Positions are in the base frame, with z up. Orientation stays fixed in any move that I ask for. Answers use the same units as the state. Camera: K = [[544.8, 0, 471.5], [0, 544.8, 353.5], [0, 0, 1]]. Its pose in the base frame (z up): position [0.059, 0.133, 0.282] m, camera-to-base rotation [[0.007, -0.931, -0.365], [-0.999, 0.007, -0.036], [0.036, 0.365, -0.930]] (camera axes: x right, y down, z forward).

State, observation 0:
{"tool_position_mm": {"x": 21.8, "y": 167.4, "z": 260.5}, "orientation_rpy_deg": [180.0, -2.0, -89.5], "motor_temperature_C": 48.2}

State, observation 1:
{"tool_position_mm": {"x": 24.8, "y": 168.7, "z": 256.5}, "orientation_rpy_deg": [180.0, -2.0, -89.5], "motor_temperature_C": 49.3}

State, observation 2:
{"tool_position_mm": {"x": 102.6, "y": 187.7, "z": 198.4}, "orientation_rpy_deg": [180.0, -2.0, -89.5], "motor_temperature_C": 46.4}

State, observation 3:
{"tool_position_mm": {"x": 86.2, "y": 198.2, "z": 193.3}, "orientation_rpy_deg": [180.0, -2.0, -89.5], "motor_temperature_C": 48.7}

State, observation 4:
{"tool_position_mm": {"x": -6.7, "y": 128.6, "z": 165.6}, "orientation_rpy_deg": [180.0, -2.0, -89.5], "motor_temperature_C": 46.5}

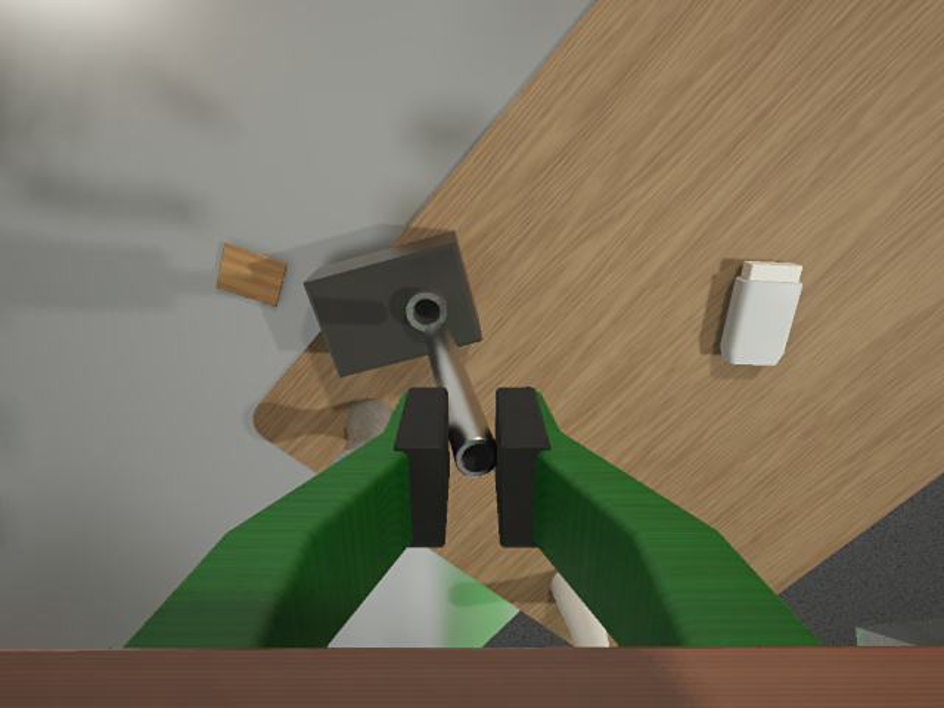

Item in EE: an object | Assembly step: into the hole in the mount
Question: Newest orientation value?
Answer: [180.0, -2.0, -89.5]
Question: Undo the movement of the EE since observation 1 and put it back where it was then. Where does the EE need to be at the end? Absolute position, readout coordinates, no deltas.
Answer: {"x": 24.8, "y": 168.7, "z": 256.5}
